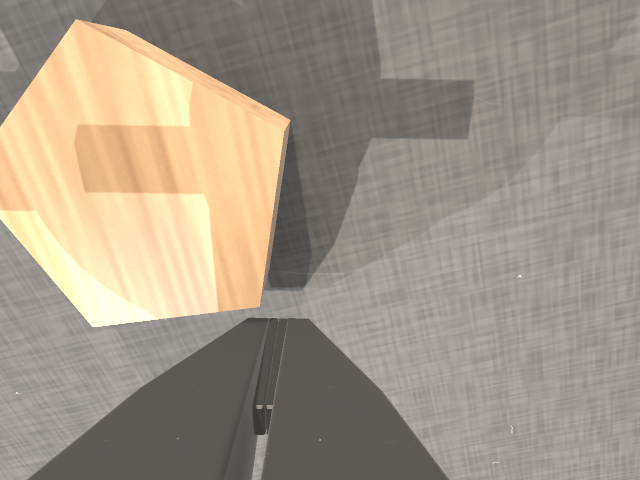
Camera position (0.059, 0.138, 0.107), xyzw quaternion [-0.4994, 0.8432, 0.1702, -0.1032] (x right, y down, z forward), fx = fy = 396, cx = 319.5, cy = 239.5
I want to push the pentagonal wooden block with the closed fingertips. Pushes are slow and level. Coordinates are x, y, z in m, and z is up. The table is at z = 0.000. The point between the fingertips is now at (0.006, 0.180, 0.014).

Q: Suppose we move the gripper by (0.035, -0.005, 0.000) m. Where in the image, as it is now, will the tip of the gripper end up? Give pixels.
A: (224, 219)

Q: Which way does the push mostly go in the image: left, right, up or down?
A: up

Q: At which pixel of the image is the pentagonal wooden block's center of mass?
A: (155, 192)

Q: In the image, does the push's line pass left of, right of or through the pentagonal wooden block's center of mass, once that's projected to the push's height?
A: Right of it

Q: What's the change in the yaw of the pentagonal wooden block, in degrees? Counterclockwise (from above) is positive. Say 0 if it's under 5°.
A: 11

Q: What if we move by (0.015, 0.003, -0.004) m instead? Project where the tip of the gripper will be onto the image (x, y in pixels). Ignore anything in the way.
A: (242, 286)

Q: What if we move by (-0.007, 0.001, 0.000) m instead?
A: (287, 350)

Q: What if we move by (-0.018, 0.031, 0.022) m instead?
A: (203, 477)
